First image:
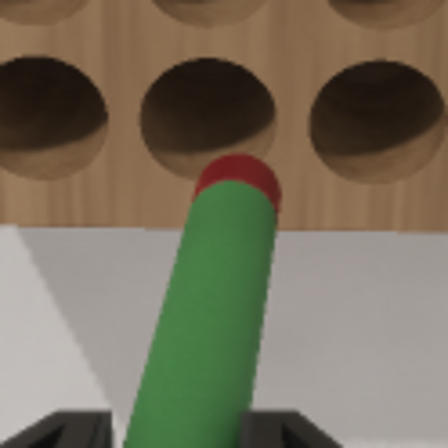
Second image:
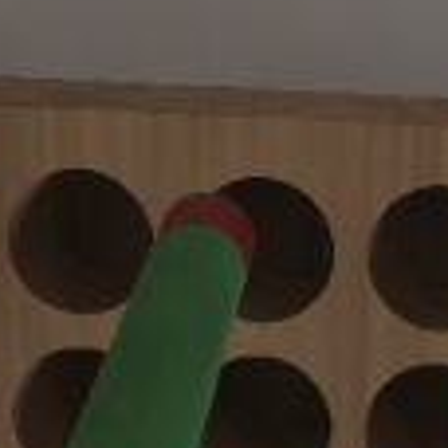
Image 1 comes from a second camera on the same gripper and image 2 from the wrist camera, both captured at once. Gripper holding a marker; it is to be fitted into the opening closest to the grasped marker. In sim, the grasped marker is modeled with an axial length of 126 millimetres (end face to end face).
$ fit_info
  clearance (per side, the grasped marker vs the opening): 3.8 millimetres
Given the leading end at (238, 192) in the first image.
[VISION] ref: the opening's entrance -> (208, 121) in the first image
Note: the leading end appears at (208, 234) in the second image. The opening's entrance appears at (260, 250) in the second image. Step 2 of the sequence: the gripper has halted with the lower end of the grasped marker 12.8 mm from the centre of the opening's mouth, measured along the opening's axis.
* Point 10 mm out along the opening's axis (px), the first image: (206, 156)
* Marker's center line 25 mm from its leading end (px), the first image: (224, 258)
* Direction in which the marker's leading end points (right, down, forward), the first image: [0.08, -0.42, 0.90]
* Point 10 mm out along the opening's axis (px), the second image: (248, 263)
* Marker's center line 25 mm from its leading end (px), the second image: (181, 311)
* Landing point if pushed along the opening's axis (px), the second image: (227, 219)
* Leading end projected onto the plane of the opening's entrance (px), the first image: (239, 147)

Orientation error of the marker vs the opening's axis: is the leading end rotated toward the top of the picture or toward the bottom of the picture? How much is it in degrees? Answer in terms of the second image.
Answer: Up, 11°

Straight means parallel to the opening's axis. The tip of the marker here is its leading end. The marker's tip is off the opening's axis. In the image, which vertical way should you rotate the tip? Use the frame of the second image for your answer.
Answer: Down

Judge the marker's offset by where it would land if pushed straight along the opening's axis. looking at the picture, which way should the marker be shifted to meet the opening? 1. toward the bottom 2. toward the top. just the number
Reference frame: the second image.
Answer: 1

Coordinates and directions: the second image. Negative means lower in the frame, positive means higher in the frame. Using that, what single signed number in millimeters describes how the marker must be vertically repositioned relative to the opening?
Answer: -4.0 mm

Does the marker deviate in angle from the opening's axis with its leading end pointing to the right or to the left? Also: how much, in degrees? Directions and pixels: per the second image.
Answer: Left, 3°

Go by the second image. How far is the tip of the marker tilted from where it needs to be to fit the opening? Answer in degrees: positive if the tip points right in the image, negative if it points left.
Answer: -3°

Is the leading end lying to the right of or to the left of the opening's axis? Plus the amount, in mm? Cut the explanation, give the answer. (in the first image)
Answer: Right, 4.4 mm

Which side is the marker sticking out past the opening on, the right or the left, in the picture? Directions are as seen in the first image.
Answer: right
